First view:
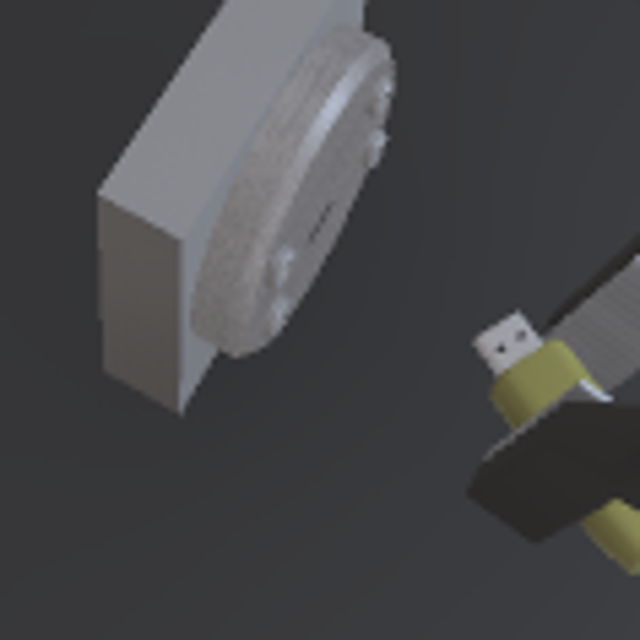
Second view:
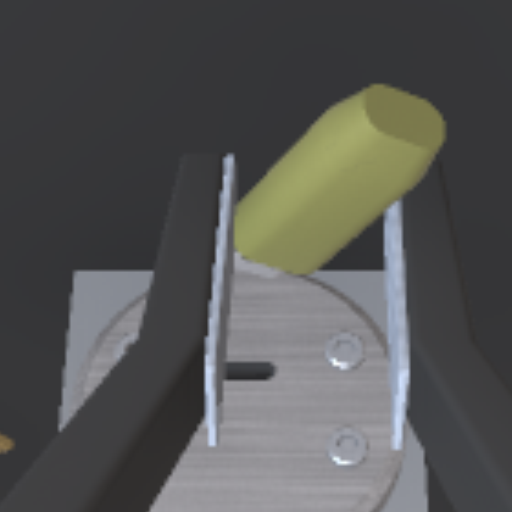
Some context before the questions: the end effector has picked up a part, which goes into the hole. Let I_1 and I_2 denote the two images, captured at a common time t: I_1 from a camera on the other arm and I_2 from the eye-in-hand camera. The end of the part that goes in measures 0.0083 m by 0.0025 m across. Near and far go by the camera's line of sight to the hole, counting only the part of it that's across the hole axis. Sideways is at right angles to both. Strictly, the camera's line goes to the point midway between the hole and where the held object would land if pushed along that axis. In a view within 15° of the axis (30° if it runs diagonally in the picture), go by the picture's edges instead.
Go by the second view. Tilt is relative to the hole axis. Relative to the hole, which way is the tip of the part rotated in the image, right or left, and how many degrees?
Left, 28 degrees
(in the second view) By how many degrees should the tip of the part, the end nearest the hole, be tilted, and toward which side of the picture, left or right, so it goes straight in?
28° to the right
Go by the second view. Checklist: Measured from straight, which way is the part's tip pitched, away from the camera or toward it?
The tip is pitched 5° away from the camera.
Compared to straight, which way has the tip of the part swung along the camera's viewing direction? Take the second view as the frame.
Away from the camera
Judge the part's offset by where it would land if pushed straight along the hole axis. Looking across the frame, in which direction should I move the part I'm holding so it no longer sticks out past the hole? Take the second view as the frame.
To the left.
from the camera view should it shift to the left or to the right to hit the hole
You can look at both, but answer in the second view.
to the left
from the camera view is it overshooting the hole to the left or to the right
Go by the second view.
to the right
